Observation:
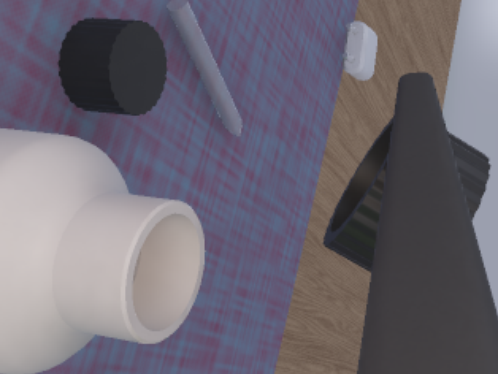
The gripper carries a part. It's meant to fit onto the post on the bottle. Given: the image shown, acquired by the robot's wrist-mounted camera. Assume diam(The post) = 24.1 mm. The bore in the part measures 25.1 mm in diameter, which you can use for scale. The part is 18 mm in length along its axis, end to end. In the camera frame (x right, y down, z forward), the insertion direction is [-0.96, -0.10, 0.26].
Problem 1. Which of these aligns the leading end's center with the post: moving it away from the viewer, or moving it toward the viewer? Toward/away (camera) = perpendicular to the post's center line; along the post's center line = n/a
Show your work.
Leading end at [364, 175], post at [168, 271]
Gap along the axis ≈ 25.4 mm
Pushed straight on, it lands at [244, 161]
Its miss has a component of 56.4 px away from the viewer
Scale that way ≈ 2.7 px/mm
Offset = 56.4 / 2.7 = 20.9 mm
Final answer: toward

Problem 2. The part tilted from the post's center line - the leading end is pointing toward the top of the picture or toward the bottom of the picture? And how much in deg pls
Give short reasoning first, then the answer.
Leading end at [364, 175]
10 mm back along its center line: [408, 201]
If it were straight, that would be at [415, 180]
The difference has a component of 19.5 px toward the bottom of the picture
At about 5.23 px/mm, that's 19.5 / 5.23 = 3.7 mm
Its rear end leans asin(3.7 / 10) = 22° that way, so its leading end points toward the top of the picture
Final answer: 22° up

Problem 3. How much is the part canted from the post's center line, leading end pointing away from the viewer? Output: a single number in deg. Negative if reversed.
-28
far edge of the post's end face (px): [203, 270]
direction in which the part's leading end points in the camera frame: [-0.84, -0.51, -0.16]
